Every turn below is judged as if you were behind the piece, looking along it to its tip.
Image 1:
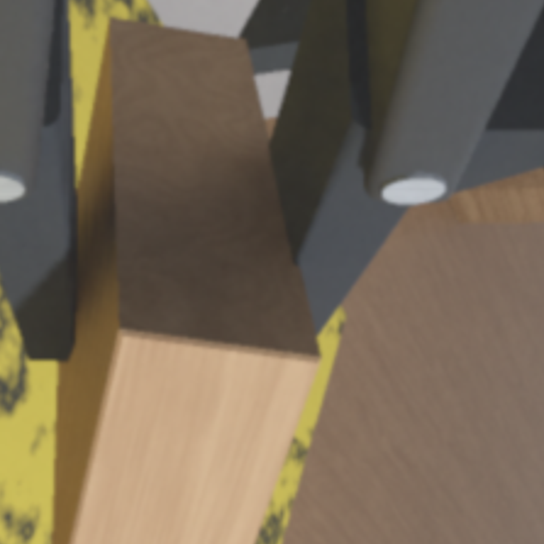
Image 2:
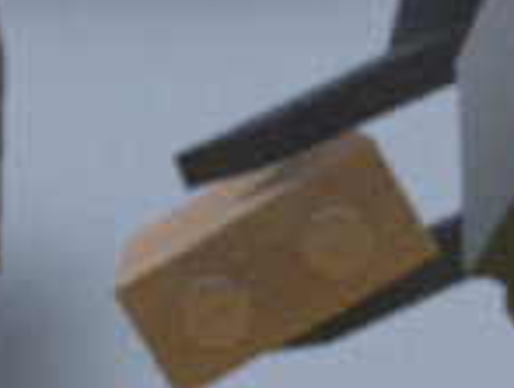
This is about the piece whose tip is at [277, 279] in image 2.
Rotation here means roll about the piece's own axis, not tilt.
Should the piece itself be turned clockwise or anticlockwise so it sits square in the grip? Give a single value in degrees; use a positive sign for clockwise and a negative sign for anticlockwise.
-10
